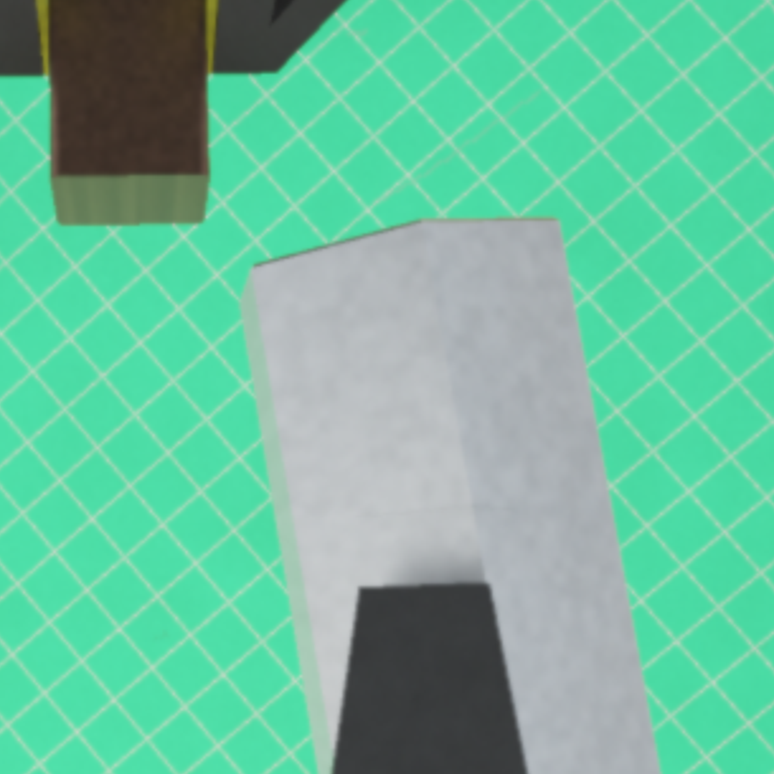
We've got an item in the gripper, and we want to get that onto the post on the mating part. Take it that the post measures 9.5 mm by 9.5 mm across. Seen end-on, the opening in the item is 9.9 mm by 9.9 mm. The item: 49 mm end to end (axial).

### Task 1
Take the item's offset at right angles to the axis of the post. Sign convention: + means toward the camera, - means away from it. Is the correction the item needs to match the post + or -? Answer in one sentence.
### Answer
The correction is +.
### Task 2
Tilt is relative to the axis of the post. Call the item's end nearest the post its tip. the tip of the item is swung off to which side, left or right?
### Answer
left
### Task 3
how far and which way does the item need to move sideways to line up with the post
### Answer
16.1 mm left
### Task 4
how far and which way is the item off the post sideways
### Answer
16.1 mm right
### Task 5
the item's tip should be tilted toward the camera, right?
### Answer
no
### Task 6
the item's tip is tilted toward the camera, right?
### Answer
yes
